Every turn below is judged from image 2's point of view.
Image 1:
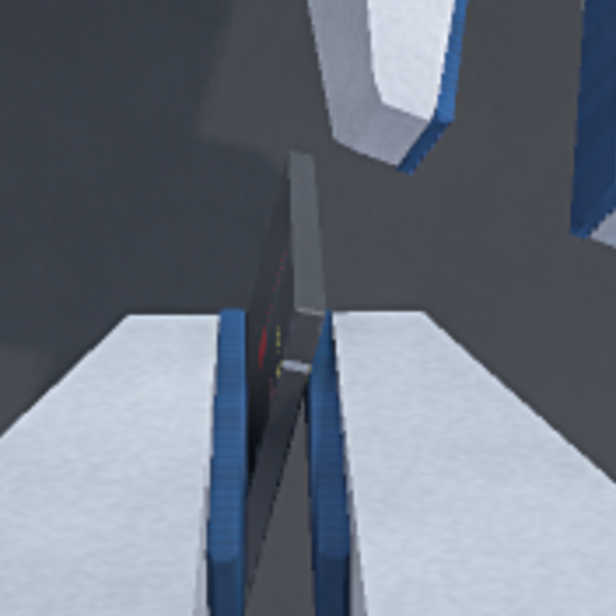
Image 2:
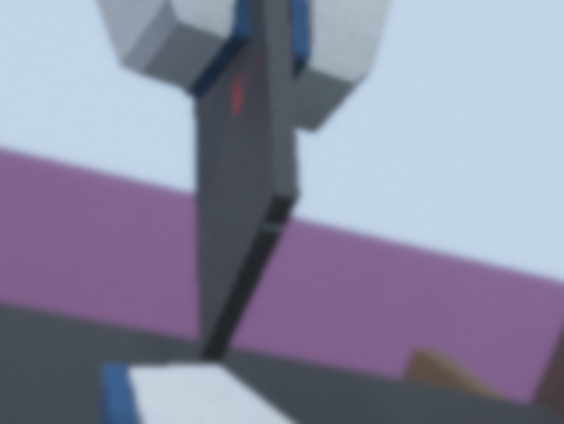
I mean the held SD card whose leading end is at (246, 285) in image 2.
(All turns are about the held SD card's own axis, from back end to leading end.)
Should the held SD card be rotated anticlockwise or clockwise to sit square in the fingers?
Clockwise

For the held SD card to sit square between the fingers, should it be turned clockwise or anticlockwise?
Clockwise
